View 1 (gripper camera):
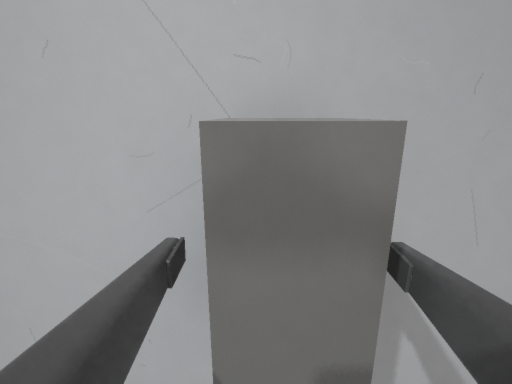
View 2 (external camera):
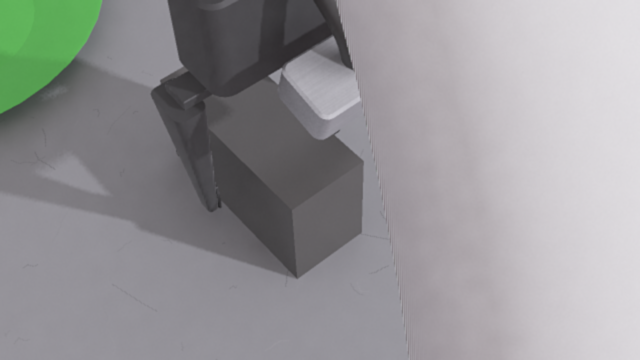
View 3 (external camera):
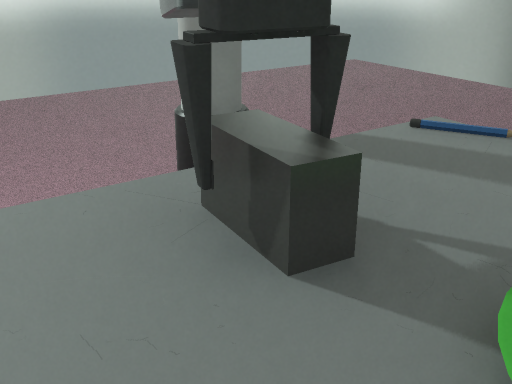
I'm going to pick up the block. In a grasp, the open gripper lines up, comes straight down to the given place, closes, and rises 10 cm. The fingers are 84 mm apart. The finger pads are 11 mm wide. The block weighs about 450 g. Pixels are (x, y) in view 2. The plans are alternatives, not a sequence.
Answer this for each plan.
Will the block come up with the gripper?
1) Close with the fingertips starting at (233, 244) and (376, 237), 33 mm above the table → No.
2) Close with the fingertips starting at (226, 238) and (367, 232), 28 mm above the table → No.
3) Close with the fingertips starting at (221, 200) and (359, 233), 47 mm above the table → No.
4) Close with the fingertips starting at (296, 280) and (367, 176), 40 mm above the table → No.
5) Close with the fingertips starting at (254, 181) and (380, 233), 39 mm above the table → No.
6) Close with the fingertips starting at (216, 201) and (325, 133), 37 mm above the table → Yes.
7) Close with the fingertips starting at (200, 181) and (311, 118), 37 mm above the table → Yes.
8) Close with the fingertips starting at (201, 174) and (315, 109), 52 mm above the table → Yes.
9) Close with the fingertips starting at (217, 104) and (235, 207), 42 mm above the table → No.
